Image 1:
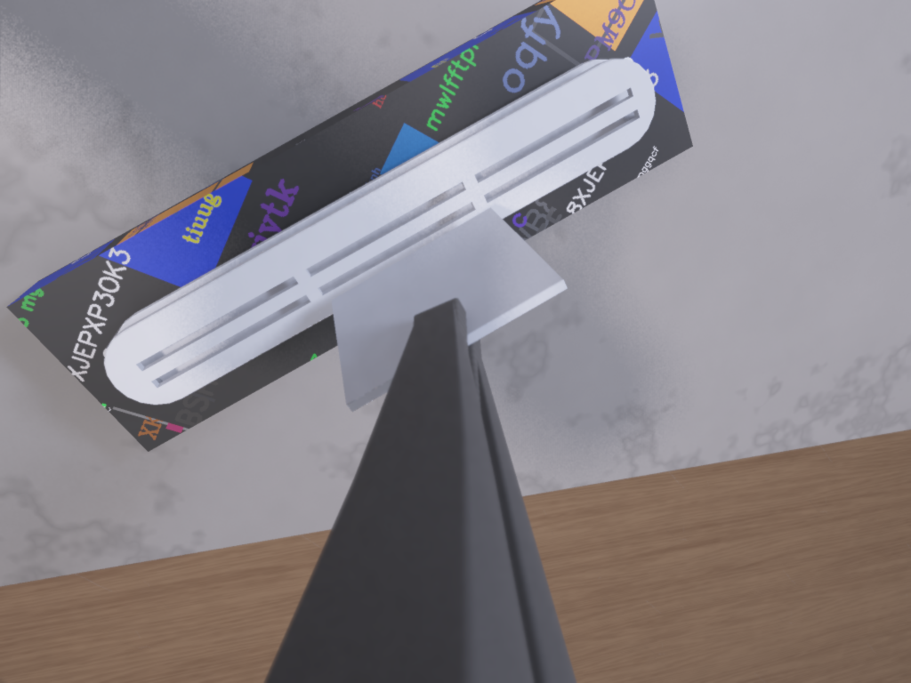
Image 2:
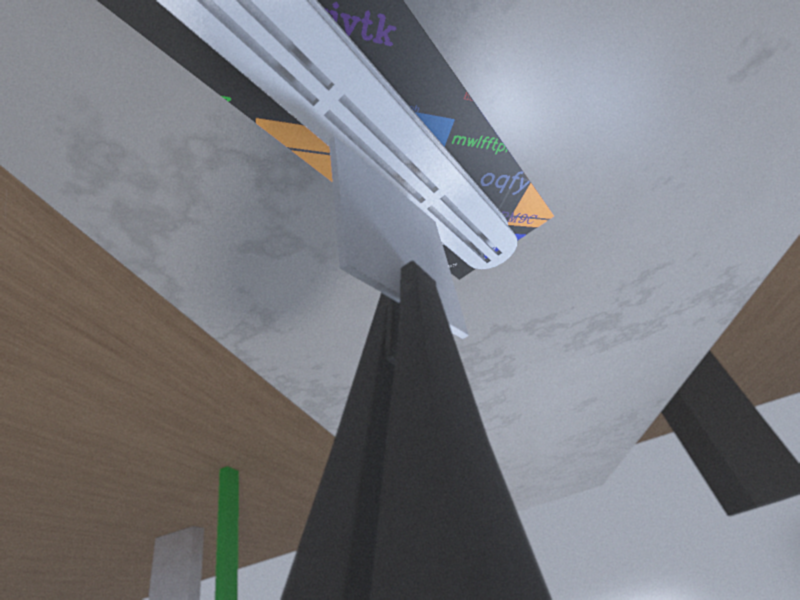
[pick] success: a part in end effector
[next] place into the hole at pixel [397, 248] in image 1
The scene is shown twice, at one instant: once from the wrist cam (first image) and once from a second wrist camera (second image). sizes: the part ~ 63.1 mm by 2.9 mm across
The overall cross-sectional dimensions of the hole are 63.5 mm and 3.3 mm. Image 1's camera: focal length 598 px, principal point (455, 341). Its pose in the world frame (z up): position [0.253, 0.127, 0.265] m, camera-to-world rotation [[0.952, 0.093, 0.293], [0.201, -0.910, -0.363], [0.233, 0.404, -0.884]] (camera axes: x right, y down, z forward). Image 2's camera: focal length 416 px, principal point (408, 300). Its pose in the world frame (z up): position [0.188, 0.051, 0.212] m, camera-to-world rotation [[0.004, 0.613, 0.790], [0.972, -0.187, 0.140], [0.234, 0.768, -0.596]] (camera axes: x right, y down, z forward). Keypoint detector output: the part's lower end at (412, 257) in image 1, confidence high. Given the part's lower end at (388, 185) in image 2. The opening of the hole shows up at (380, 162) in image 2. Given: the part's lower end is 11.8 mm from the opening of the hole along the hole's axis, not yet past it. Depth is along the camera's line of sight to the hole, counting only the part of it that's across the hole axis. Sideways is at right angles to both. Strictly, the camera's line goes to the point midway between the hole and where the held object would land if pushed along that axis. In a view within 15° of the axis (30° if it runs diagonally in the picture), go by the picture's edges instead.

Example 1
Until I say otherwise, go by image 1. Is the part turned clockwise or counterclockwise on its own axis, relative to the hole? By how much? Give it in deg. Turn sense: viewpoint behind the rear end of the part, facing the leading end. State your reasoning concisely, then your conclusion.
Across its leading end, its midline runs from (333, 303) to (492, 210)
Matched to the hole, that would run from (332, 301) to (493, 213)
So it's rolled about 2° counterclockwise
Answer: Counterclockwise, 2 degrees
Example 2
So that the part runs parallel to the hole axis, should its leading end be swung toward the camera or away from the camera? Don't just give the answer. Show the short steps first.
If it were straight, the part would be seen about 19° from end-on
It's seen about 23° from end-on
Its rear end leans 23 - 19 = 4° away from the camera, so its leading end points toward the camera
Answer: Away
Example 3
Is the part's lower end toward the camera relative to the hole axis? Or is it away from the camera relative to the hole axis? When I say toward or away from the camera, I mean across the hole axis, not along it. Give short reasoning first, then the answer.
Image 1: leading end at (412, 257), hole at (397, 248)
Image 2: leading end at (388, 185), hole at (380, 162)
Let g be the gap along the axis, d the offset away from image 1's camera, and s the offset to the right in image 1
s ≈ 3.2 mm
In image 1 it looks 5.0 mm out along the axis: 0.3 g + 0.95 d - 0.02 s = 5.0
In image 2 it looks 9.7 mm out along the axis: 0.57 g + 0.36 d + 0.74 s = 9.7
Solving: g = 11.9 mm, d = 1.6 mm
Answer: Away
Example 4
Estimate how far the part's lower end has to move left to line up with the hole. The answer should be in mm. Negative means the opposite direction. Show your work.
Leading end at (412, 257), hole at (397, 248)
Gap along the axis ≈ 11.8 mm
Pushed straight in, it lands at (406, 248)
Its miss has a component of 8.8 px right
Scale that way ≈ 2.77 px/mm
Offset = 8.8 / 2.77 = 3.2 mm
Answer: 3.2
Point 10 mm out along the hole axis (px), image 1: (401, 256)
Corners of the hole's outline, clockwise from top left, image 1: (317, 288), (472, 201), (475, 209), (322, 295)
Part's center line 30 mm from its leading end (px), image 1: (429, 292)
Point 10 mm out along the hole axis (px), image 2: (385, 176)
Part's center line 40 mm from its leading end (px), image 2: (402, 254)
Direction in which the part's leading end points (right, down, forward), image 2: [-0.16, -0.79, 0.59]
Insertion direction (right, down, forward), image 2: [-0.23, -0.77, 0.60]
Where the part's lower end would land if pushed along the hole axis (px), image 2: (383, 169)
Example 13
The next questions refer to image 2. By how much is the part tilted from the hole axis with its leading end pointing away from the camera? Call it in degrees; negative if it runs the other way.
0
